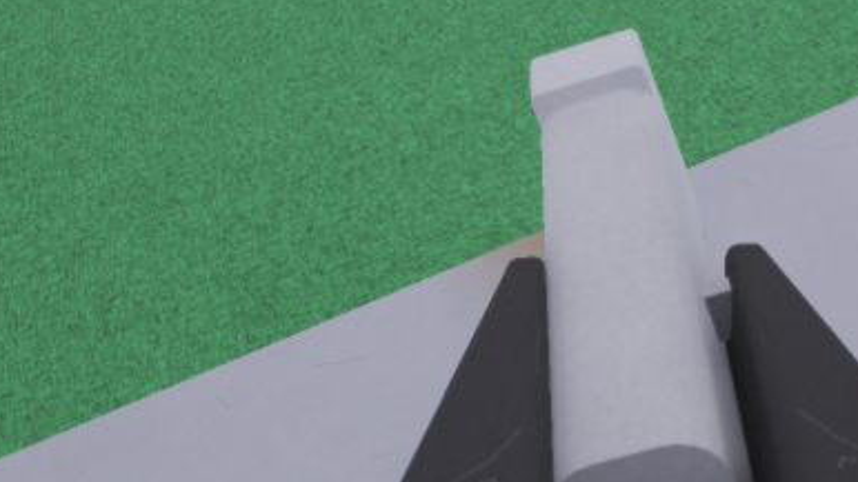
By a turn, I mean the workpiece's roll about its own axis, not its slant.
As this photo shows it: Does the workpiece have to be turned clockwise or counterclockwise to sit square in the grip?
clockwise

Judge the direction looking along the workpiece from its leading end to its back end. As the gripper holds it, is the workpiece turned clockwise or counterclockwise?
clockwise

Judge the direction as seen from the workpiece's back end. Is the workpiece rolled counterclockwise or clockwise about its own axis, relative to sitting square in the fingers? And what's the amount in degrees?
16° counterclockwise

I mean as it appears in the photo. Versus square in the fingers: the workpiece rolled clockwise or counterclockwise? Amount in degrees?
16° counterclockwise
